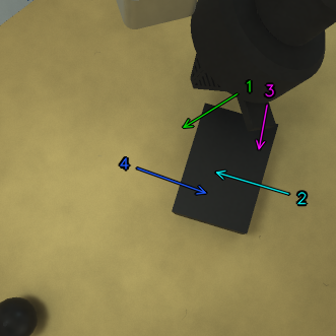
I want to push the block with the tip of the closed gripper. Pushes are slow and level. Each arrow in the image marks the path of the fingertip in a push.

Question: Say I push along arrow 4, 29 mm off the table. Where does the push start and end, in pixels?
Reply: From [137, 168] to [205, 192]

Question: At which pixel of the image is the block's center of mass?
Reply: [224, 171]

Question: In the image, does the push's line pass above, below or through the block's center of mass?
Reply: Below it

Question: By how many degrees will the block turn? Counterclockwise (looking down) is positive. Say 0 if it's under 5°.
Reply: 37
